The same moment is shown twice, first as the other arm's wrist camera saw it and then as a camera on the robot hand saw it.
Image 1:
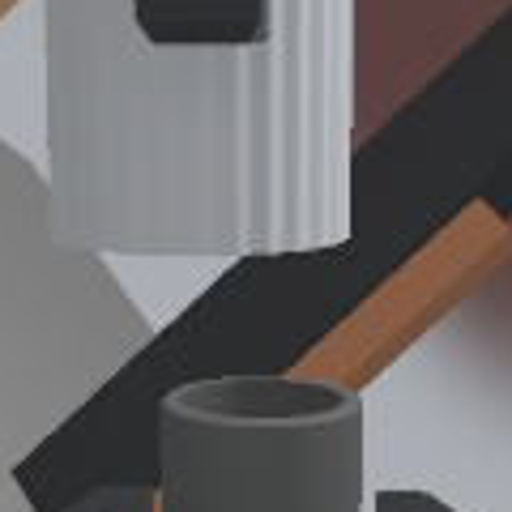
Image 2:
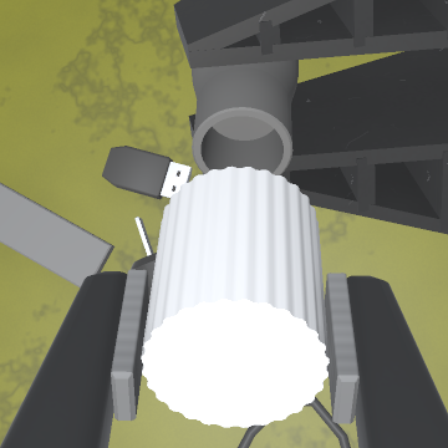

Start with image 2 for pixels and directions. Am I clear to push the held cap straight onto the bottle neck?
Not yet. Shift the held cap 4 mm towards the camera. Then push it straight on.
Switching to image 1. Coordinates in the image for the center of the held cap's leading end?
(200, 234)
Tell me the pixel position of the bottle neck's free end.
(261, 398)
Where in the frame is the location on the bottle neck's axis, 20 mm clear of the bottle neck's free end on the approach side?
(262, 123)
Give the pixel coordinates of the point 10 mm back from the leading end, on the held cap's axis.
(199, 94)
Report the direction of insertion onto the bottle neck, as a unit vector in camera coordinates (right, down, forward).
[0.00, 0.98, 0.18]
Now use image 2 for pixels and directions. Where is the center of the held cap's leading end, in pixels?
(239, 229)
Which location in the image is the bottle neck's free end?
(242, 150)
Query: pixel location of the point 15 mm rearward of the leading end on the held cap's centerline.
(237, 311)
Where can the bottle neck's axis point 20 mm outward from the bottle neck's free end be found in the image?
(238, 244)
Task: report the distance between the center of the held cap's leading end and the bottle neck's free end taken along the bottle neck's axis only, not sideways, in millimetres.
12
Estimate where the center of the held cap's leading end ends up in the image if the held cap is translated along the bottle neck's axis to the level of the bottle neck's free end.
(241, 174)
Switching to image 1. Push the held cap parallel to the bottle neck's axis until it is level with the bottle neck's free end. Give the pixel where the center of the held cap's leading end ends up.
(201, 396)
